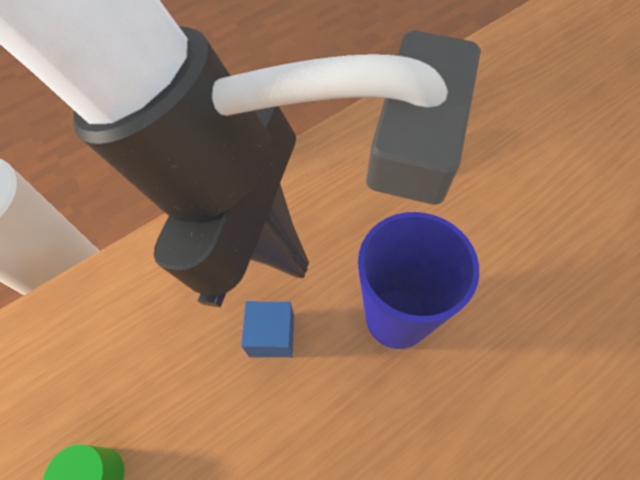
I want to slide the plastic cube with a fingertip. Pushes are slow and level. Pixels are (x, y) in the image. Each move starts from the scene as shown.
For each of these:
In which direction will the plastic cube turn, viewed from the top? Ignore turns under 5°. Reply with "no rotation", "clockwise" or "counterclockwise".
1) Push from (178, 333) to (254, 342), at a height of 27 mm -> counterclockwise
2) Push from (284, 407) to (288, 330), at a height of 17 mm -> counterclockwise
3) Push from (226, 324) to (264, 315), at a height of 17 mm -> clockwise
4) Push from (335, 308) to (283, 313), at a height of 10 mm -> counterclockwise
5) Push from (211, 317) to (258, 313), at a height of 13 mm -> clockwise
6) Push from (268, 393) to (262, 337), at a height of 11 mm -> clockwise
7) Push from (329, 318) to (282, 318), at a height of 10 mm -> counterclockwise
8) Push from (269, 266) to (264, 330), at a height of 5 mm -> counterclockwise
